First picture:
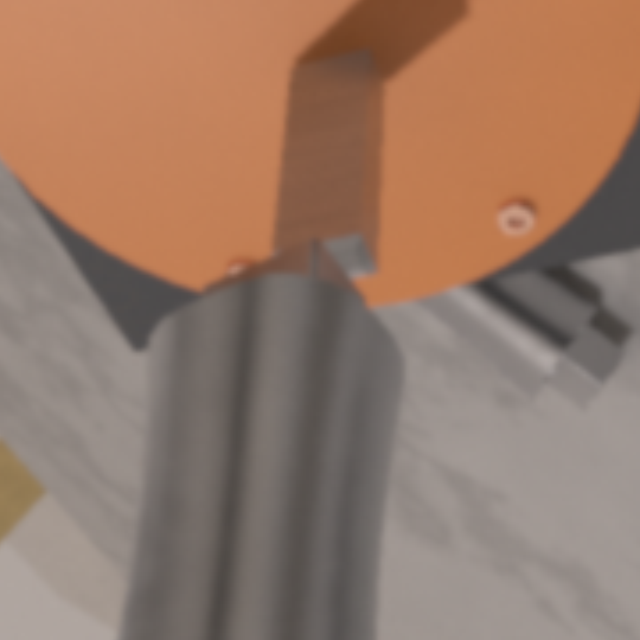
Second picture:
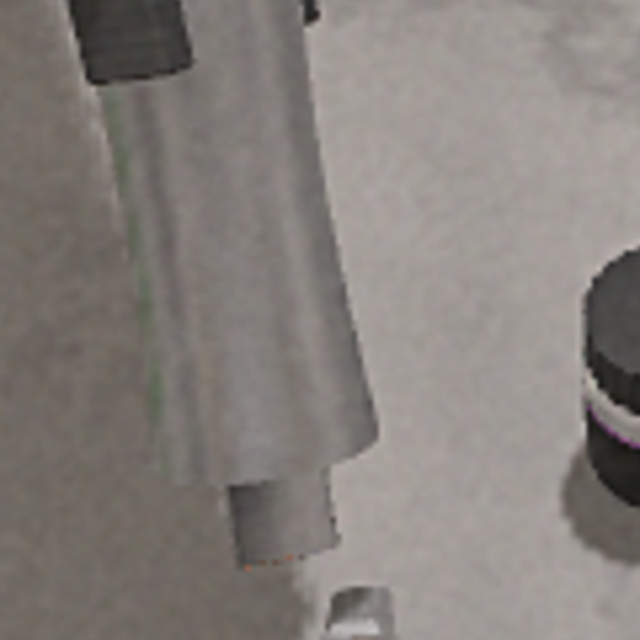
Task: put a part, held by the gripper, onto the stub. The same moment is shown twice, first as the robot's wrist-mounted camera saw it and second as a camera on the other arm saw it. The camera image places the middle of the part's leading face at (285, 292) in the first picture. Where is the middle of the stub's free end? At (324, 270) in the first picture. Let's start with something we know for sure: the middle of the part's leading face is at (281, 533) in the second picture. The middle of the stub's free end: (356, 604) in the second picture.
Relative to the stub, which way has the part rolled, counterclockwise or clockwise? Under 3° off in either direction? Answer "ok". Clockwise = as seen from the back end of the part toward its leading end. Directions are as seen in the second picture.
Counterclockwise
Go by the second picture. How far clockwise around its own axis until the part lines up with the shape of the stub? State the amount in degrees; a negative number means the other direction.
+13
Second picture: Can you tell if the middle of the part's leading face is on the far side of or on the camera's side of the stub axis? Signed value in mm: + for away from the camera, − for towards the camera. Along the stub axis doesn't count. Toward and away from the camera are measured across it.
-1
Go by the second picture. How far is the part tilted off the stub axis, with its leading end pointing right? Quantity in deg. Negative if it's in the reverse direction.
+1
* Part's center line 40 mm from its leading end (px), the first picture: (255, 571)
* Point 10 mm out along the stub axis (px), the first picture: (320, 327)
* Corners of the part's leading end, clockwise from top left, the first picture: (199, 285), (317, 234), (369, 300), (256, 346)
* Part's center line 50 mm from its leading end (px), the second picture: (206, 99)
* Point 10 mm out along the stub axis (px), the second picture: (345, 526)
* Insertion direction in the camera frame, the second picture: [0.06, 0.94, 0.34]
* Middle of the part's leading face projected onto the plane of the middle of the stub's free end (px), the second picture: (294, 616)
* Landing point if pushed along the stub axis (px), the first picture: (290, 231)
